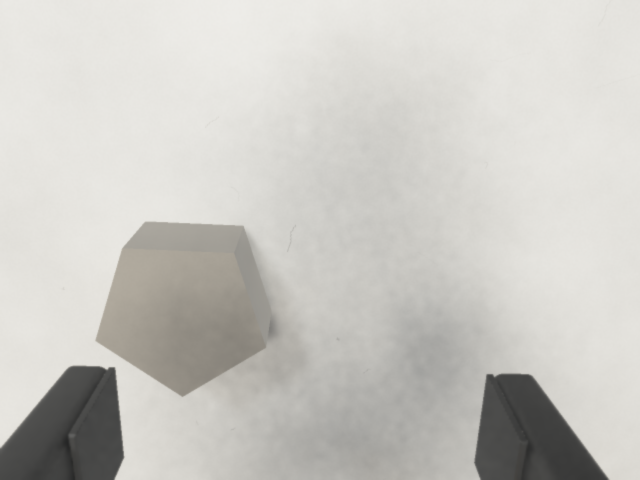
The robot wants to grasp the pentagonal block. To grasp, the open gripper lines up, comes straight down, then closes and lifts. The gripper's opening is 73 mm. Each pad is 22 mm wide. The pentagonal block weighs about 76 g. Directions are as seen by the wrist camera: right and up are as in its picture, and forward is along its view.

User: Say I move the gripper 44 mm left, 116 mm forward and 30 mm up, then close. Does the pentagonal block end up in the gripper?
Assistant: Yes.
